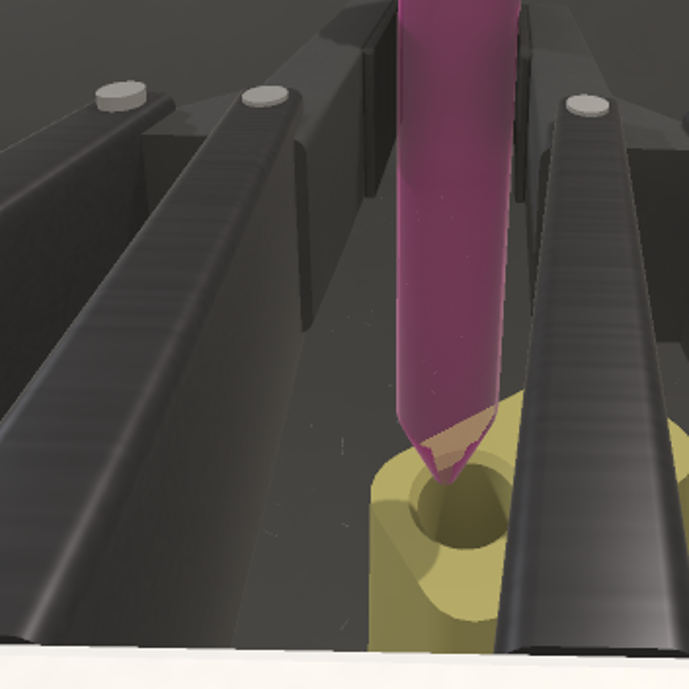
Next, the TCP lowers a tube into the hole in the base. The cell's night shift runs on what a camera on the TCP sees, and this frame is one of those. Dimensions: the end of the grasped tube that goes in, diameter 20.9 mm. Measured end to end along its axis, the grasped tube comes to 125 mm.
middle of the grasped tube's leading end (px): [445, 472]
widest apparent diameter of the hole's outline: 99 px
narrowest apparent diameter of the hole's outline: 84 px
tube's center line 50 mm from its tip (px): [451, 274]
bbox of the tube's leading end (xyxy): [433, 461, 457, 484]
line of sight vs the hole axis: 47°
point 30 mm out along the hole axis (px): [471, 367]
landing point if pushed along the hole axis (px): [444, 507]
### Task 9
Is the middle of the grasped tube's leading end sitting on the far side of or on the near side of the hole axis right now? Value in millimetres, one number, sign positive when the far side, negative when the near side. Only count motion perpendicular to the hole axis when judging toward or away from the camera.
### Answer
-3.0
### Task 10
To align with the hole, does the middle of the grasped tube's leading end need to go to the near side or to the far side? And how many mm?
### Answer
far side, 3.0 mm
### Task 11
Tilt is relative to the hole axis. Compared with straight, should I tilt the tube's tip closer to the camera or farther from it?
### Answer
Closer to the camera.
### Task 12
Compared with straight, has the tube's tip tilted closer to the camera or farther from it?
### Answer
Farther from the camera.
